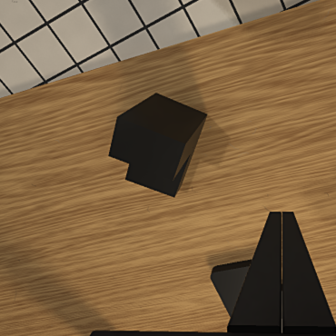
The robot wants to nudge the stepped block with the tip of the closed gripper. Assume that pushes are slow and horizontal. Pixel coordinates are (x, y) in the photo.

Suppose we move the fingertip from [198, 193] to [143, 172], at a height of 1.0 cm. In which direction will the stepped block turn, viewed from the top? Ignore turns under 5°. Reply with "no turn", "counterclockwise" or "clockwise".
clockwise
